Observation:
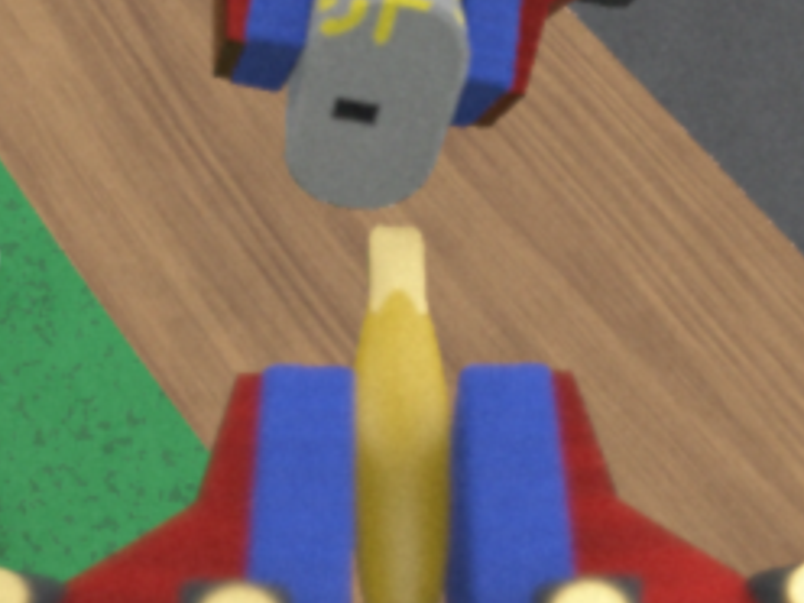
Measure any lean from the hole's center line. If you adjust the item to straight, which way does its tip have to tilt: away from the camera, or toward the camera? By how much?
Away from the camera, 8 degrees
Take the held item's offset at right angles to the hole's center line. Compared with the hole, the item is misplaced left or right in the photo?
Right
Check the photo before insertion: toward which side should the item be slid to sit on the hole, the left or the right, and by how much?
The left, 3 mm
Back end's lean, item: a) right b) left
b
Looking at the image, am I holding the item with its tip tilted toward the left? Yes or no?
No
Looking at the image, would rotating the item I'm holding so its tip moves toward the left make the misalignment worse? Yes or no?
No
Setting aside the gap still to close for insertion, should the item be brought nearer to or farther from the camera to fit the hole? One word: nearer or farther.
farther
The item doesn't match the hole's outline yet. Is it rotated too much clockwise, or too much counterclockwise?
It's rotated too much counterclockwise.
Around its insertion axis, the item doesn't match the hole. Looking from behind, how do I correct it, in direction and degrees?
Clockwise by 10°
